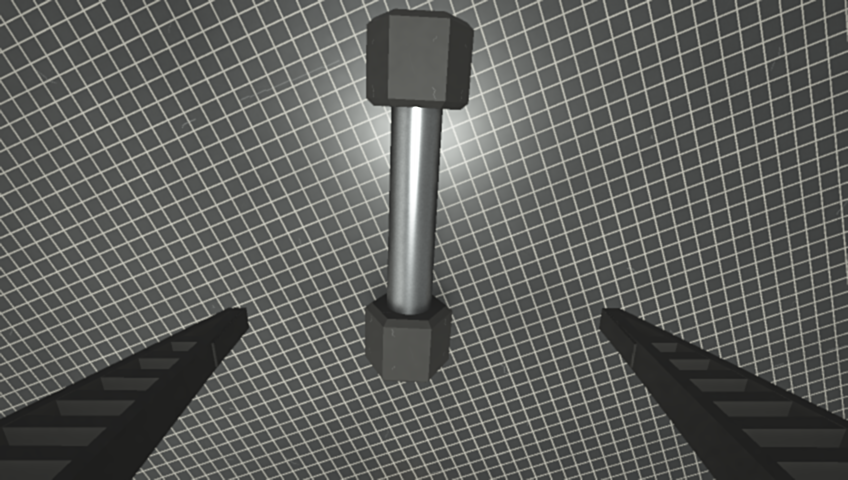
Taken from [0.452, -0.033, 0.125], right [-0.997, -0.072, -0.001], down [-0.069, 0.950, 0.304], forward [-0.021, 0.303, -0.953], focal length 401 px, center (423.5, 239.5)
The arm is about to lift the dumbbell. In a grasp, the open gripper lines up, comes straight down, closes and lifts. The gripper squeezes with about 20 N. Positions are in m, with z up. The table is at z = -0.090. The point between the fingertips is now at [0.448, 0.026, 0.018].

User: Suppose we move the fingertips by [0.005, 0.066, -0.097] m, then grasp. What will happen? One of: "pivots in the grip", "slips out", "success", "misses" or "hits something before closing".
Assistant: pivots in the grip

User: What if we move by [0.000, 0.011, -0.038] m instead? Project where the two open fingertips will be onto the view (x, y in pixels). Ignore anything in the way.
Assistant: [289, 295] and [555, 295]

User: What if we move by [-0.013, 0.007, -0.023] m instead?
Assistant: [313, 304] and [605, 305]
